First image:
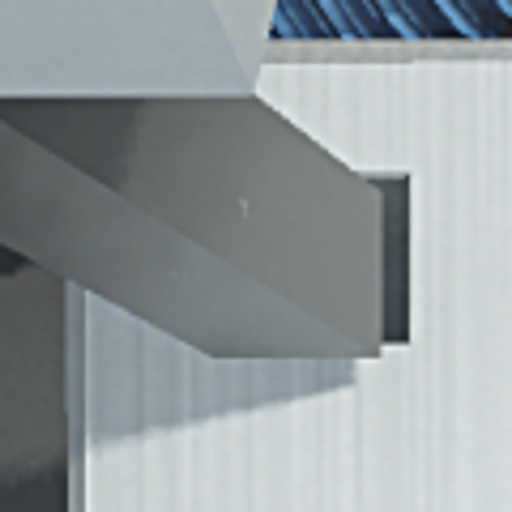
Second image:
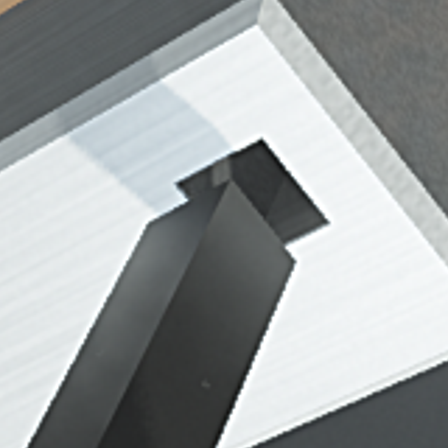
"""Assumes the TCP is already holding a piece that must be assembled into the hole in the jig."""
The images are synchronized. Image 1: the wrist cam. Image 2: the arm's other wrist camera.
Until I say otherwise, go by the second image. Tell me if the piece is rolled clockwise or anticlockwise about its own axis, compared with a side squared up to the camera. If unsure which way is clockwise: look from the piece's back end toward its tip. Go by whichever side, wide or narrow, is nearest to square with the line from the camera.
clockwise

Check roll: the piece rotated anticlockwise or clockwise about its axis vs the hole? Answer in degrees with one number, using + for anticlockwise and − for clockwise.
0

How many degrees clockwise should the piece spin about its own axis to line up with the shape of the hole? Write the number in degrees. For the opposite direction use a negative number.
0

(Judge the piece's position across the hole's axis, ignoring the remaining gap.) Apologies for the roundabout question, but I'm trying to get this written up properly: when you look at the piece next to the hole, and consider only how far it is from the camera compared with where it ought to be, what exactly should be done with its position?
Move it closer to the camera

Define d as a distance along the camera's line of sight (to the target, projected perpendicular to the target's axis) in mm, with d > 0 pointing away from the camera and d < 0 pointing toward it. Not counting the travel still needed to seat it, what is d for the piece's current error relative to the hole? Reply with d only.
2

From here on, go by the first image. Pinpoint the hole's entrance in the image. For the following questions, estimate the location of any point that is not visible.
(323, 259)

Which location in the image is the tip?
(300, 276)

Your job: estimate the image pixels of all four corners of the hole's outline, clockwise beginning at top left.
(239, 176), (407, 174), (408, 342), (240, 343)

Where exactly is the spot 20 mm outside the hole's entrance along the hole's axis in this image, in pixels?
(170, 155)

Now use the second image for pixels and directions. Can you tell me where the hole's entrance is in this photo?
(252, 203)

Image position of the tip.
(223, 239)

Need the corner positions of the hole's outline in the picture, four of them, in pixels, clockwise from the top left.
(176, 184), (261, 138), (329, 223), (243, 265)

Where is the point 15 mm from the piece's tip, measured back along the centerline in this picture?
(165, 358)

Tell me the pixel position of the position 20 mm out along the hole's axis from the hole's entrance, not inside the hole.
(177, 359)

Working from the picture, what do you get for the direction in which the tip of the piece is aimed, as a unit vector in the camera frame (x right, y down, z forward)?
[0.29, -0.53, 0.80]

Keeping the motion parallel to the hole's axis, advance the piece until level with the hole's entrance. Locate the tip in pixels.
(235, 213)

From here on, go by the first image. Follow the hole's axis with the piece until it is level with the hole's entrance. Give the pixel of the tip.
(325, 293)

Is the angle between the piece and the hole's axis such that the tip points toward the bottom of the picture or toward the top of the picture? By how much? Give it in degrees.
0 degrees
